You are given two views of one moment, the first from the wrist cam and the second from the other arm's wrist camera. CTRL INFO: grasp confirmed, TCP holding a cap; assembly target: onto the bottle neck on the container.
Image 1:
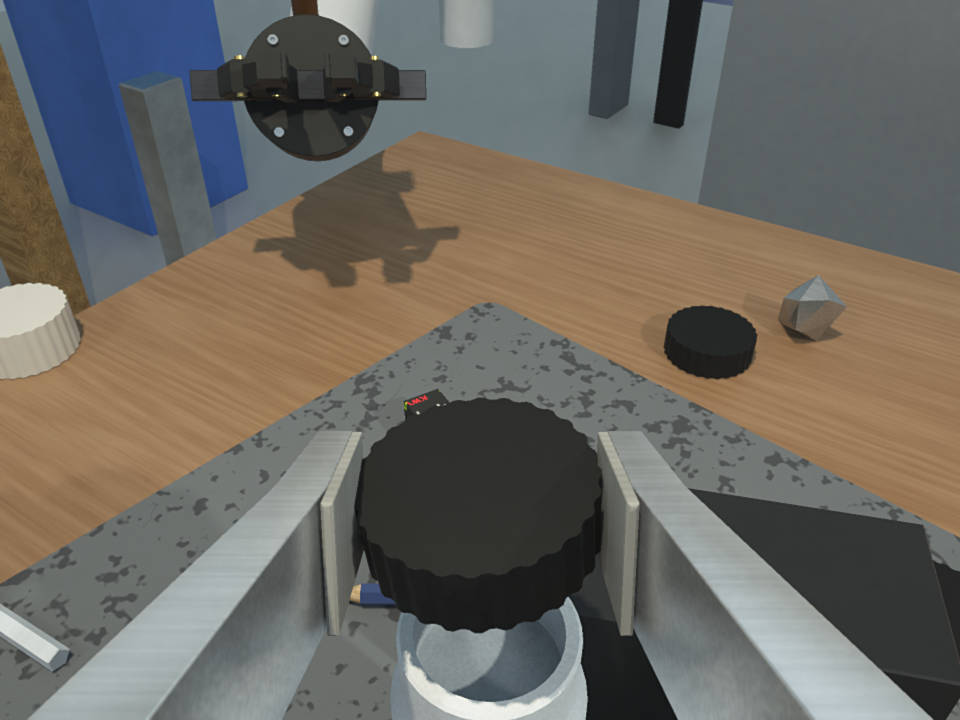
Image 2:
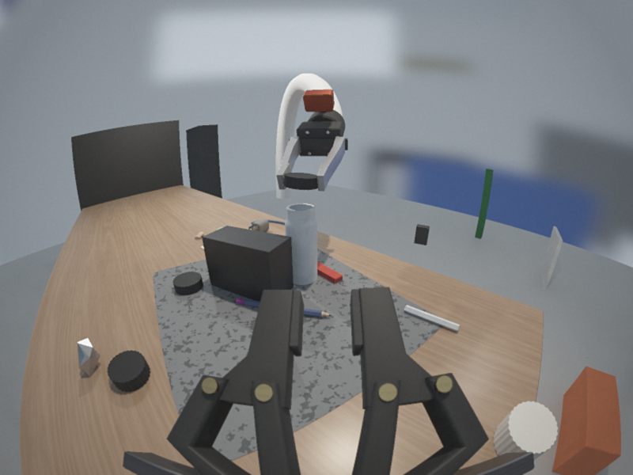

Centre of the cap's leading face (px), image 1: (483, 531)
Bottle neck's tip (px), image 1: (489, 630)
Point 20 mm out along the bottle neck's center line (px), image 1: (490, 568)
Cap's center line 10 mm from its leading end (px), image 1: (478, 494)
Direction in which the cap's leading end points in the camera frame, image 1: [0.09, 0.80, 0.59]
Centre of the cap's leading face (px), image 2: (301, 186)
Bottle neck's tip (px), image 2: (300, 207)
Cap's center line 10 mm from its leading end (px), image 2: (301, 178)
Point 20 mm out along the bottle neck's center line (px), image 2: (300, 192)
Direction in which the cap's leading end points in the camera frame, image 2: [-0.09, 0.92, 0.39]
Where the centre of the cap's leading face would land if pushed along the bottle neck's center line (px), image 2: (301, 207)
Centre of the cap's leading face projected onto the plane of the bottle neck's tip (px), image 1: (482, 621)
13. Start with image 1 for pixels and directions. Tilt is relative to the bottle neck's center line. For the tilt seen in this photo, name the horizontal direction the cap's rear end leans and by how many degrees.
Left, 5°
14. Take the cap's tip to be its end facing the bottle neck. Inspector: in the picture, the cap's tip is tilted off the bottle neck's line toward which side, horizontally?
Right
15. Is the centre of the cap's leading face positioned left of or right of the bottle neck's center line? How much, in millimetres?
Left, 1.4 mm
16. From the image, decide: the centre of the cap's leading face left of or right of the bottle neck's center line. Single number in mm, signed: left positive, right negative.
1.4
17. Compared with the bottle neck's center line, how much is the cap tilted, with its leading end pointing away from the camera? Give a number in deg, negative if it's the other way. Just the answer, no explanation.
-1
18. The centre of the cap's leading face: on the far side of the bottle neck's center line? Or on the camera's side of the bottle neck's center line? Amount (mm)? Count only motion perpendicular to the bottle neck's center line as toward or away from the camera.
Far side, 2.0 mm
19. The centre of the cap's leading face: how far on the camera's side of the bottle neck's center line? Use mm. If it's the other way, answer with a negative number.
-2.0
